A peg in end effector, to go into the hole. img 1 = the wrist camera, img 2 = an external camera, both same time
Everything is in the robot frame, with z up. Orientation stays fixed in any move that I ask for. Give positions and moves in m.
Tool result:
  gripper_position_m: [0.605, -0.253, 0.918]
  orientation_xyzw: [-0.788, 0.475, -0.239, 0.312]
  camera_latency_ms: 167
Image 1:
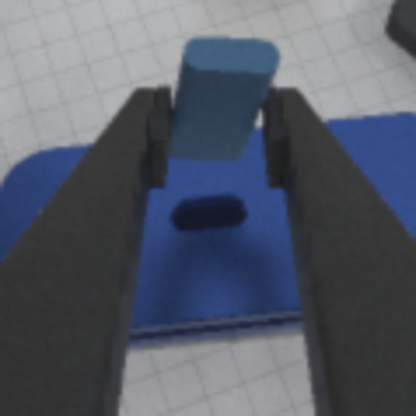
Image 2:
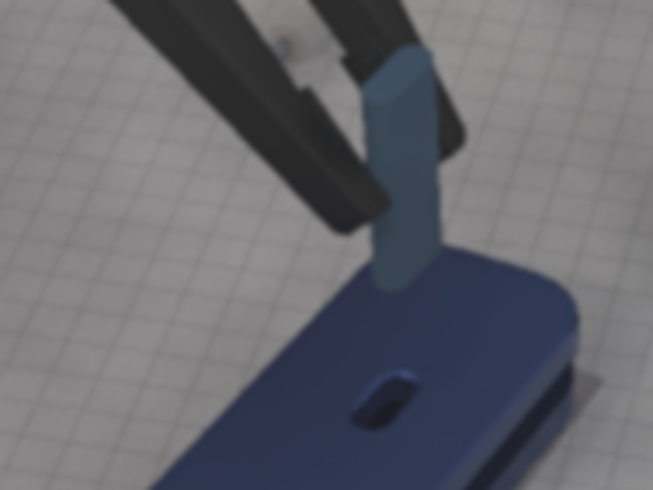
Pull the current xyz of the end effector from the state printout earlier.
[0.605, -0.253, 0.918]
